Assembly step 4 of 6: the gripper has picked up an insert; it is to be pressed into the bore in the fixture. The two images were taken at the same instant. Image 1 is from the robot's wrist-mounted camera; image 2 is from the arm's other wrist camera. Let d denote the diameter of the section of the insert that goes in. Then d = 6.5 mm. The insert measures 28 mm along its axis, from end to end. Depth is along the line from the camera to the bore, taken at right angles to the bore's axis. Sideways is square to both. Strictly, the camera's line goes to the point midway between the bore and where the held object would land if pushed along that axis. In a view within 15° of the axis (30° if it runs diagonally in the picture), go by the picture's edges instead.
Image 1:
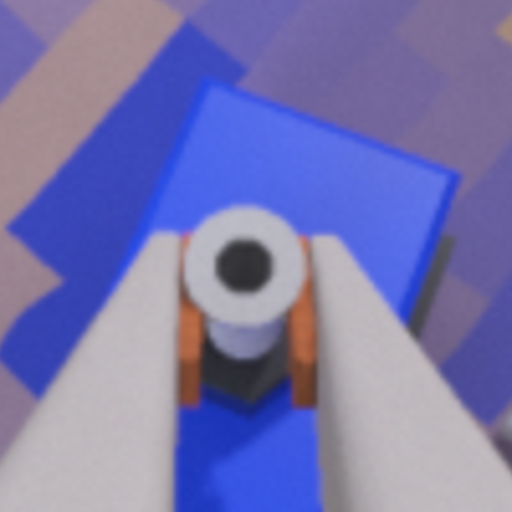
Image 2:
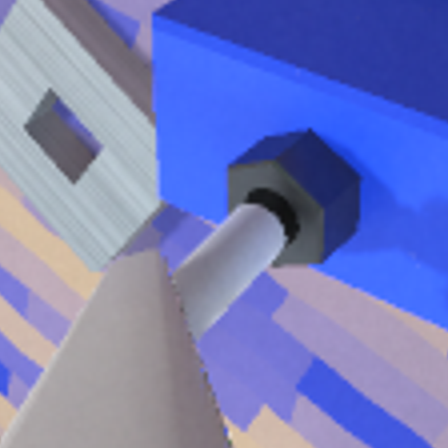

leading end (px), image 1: (245, 321)
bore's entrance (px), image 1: (241, 322)
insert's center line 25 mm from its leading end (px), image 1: (244, 272)
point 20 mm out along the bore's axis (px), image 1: (249, 264)
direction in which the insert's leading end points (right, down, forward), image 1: [0.03, 0.33, 0.94]
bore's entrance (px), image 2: (271, 216)
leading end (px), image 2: (258, 229)
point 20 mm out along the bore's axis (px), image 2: (155, 314)
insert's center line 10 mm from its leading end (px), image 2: (209, 281)
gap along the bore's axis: 3.2 mm
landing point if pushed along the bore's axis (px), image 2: (275, 215)
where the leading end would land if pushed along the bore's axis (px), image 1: (244, 329)
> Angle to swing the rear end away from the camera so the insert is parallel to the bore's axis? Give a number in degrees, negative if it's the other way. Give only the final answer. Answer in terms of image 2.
3
